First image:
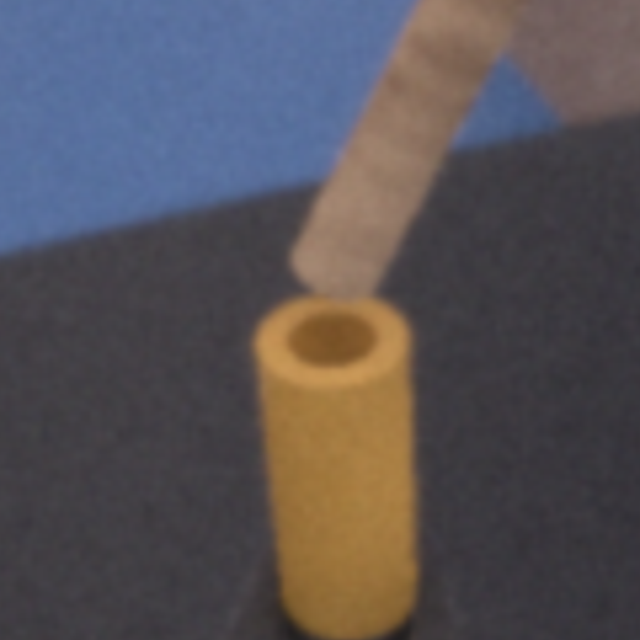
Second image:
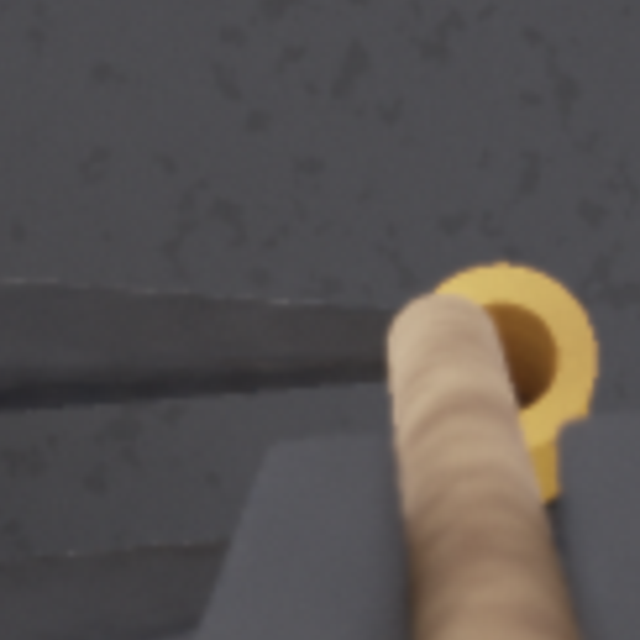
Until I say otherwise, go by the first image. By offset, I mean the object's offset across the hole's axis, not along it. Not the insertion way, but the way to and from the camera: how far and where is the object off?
4.0 mm too close to the camera

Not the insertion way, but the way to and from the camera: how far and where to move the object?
4.0 mm farther from the camera

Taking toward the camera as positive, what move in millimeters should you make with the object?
-4.0 mm

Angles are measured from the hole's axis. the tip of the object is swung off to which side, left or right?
left

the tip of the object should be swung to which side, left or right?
right

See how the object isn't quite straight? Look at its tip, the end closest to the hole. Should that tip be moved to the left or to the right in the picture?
Right
